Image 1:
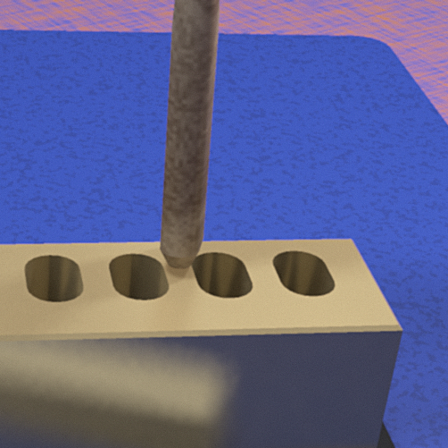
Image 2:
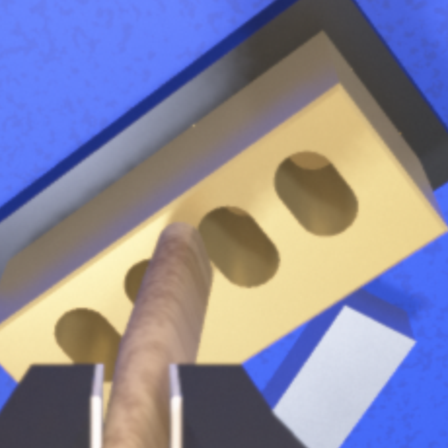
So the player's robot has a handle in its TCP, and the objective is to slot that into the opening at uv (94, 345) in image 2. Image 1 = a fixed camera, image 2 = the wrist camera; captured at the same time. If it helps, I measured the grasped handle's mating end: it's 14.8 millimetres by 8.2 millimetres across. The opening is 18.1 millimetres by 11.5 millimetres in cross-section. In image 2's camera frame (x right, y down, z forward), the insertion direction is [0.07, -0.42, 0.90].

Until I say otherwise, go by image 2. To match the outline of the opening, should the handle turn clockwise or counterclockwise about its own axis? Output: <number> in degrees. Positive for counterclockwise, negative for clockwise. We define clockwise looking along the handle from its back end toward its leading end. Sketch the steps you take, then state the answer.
Across its leading end, its midline runs from (175, 254) to (200, 248)
Matched to the opening, that would run from (177, 258) to (198, 244)
So it's rolled about 19° clockwise
Answer: +19
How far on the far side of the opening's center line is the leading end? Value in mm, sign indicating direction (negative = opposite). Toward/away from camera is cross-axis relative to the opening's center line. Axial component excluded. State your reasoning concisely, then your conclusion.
Image 2: leading end at (188, 251), opening at (94, 345)
Image 1: leading end at (180, 259), opening at (53, 278)
Let g be the gap along the axis, d the offset away from image 2's camera, and s the offset to the right in image 2
s ≈ 15.3 mm
In image 2 it looks -20.6 mm out along the axis: 0.5 g + 0.86 d - 0.06 s = -20.6
In image 1 it looks 4.9 mm out along the axis: 0.85 g - 0.41 d - 0.34 s = 4.9
Solving: g = 0.7 mm, d = -23.3 mm
Answer: -23.3
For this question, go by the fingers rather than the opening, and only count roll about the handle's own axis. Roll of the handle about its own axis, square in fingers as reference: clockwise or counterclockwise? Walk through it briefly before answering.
Across its leading end, its midline runs from (175, 254) to (200, 248)
Square in the fingers, that would run from (174, 250) to (201, 252)
So it's rolled about 19° counterclockwise
Answer: Counterclockwise
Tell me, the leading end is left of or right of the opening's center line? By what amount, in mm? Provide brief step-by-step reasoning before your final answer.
Leading end at (188, 251), opening at (94, 345)
Gap along the axis ≈ 0.6 mm
Pushed straight in, it lands at (188, 250)
Its miss has a component of 79.8 px right
Scale that way ≈ 5.22 px/mm
Offset = 79.8 / 5.22 = 15.3 mm
Answer: Right, 15.3 mm
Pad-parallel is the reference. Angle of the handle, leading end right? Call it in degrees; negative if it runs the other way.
+8
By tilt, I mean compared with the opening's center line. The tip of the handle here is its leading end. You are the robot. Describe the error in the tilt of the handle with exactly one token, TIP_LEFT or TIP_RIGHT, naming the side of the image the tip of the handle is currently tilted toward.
TIP_RIGHT
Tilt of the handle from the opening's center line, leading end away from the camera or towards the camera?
Away
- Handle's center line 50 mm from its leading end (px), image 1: (195, 23)
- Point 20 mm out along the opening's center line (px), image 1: (56, 191)
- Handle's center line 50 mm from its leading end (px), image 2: (154, 370)
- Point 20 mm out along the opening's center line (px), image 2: (83, 400)
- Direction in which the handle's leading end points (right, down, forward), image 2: [0.14, -0.35, 0.93]
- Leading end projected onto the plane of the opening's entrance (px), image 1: (180, 262)
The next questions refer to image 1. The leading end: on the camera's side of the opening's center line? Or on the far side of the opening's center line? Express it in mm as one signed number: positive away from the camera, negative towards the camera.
+9.8
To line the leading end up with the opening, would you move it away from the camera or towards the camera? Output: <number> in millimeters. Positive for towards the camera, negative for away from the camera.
+9.8
